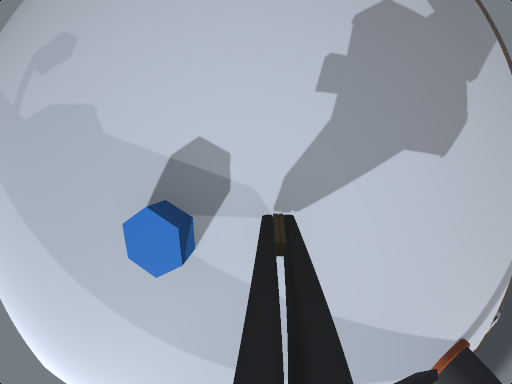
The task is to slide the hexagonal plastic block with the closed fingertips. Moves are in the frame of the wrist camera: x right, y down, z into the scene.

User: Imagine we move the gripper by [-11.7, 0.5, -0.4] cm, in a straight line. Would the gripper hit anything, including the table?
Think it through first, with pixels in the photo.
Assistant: Path of the gripper's tip: [277, 221] to [93, 223]
Height above the table: 0.8 cm to 1.4 cm
After 3.9 cm, a finger hits the hexagonal plastic block at [180, 261].
Answer: Yes.
